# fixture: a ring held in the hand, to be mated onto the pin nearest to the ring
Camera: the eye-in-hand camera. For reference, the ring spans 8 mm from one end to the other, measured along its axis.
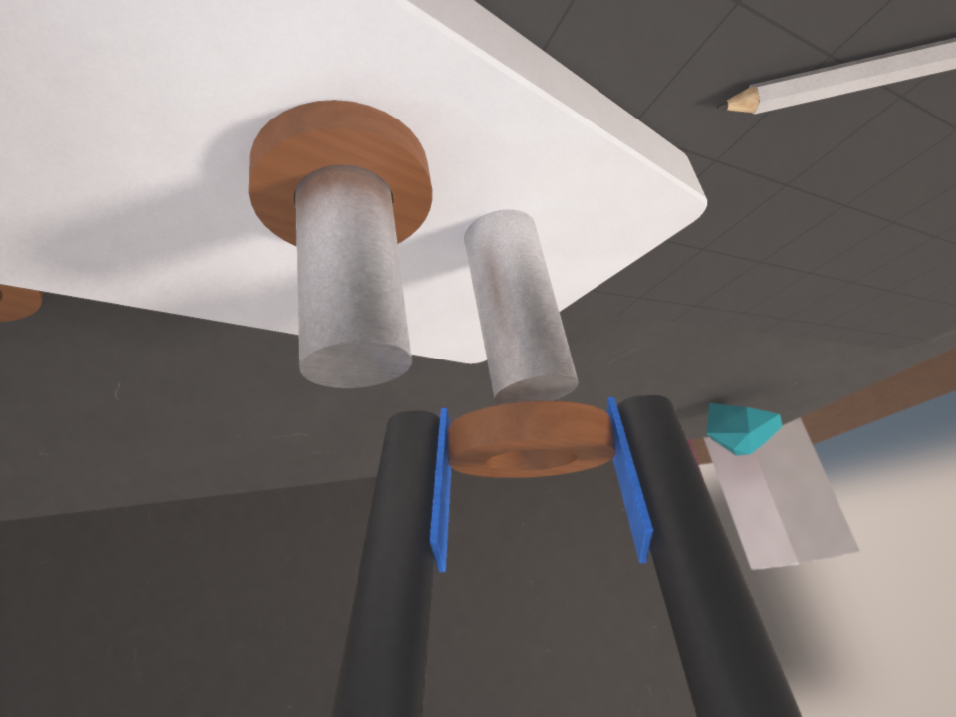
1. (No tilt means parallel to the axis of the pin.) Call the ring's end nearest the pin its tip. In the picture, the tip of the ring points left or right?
right
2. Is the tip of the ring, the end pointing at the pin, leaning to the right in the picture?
Yes
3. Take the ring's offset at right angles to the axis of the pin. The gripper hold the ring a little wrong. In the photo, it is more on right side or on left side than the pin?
Left side
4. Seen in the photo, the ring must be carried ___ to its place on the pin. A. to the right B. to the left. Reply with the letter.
A
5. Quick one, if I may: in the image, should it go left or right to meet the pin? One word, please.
right
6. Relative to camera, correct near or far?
Near
